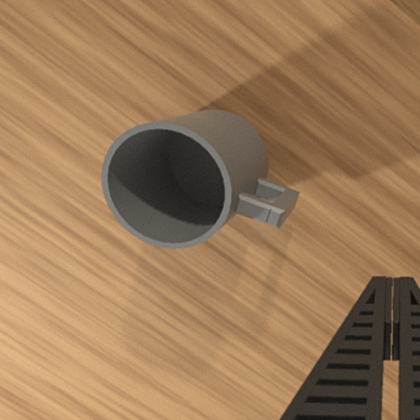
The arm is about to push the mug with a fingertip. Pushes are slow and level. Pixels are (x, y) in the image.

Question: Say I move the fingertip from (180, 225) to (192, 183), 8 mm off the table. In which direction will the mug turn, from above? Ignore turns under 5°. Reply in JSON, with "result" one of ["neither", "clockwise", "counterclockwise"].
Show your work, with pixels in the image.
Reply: In the image, it goes mostly up.
The center of mass is at (208, 174). Projected to the push's height, it's at (222, 166).
The push's line passes left of the center of mass.
Pushing up, left of the center of mass, turns it clockwise.
Answer: {"result": "clockwise"}
